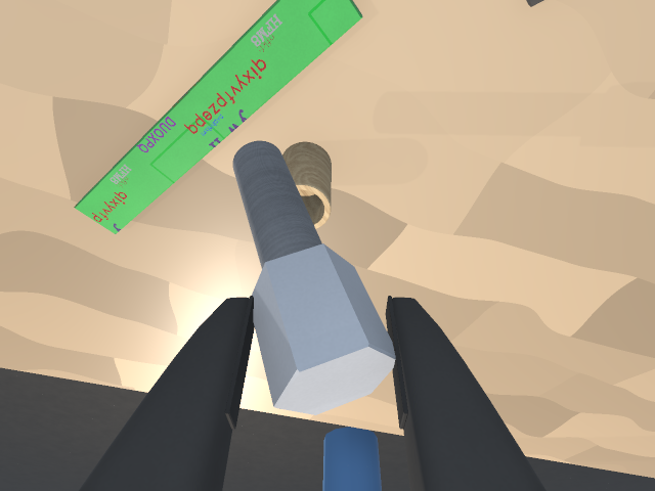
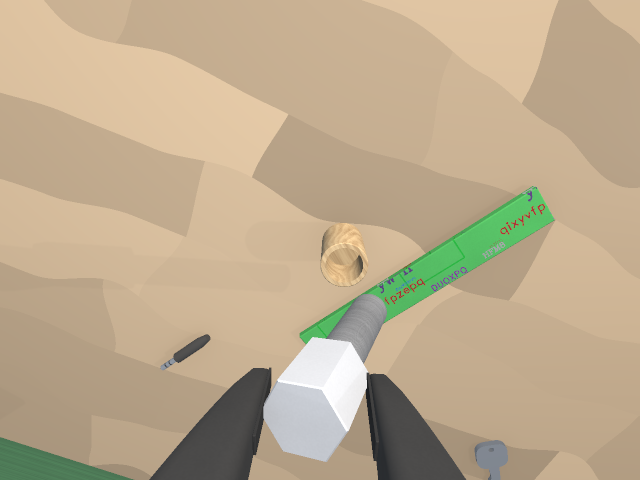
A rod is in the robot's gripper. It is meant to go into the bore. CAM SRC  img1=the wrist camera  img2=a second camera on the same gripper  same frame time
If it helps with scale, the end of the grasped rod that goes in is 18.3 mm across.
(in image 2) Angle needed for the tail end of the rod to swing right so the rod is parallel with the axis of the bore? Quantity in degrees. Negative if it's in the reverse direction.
18

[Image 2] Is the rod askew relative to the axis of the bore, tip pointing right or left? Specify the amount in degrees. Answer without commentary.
right, 18°

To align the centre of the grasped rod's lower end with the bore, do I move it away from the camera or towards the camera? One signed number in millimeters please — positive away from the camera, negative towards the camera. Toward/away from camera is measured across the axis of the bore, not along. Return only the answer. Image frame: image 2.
-25.3

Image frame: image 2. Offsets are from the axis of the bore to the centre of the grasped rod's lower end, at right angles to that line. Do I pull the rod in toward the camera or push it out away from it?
Pull it in toward the camera, 25.3 mm.

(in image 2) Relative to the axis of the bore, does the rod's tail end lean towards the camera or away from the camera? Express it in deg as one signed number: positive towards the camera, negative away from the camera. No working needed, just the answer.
9

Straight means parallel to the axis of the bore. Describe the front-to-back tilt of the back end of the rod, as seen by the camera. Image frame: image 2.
Leaning toward the camera
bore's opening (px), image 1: [301, 209]
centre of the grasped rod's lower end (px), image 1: [258, 163]
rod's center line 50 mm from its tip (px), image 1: [294, 261]
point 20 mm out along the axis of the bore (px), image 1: [298, 241]
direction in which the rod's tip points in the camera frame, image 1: [-0.33, -0.69, 0.65]
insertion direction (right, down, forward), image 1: [0.00, -0.67, 0.75]
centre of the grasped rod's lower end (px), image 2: [369, 310]
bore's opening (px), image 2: [344, 265]
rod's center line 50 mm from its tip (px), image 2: [339, 359]
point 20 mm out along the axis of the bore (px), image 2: [345, 282]
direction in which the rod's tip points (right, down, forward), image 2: [0.34, -0.22, 0.92]
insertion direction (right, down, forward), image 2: [0.01, -0.33, 0.95]
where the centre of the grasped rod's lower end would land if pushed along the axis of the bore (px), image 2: [368, 307]
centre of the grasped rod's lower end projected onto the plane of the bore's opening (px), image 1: [259, 159]

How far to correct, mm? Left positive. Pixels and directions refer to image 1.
-19.3 mm

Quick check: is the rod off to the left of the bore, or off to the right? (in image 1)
It's off to the left.
